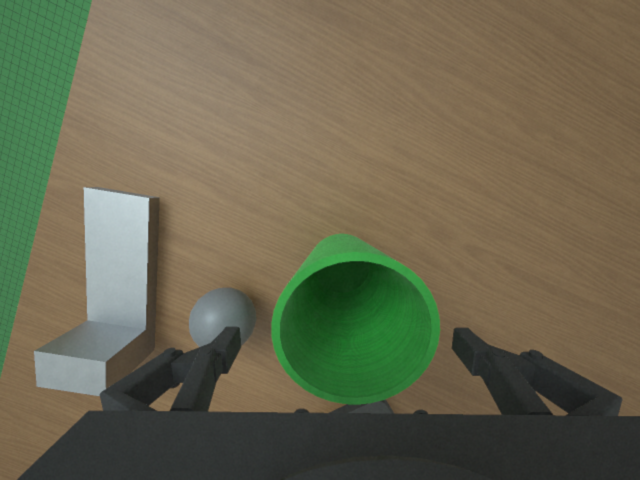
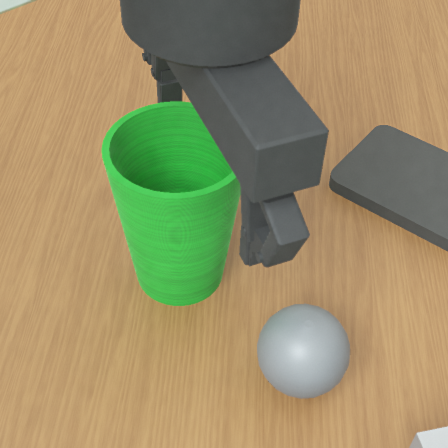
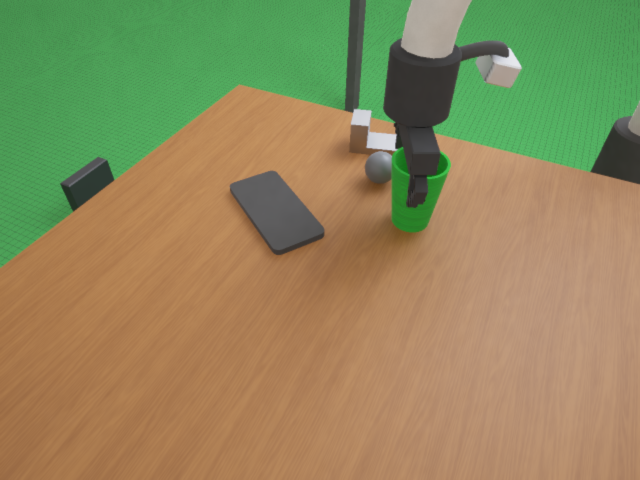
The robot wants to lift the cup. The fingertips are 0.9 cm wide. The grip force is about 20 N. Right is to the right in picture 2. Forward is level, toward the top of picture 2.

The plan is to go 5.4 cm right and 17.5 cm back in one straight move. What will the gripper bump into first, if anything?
The cup
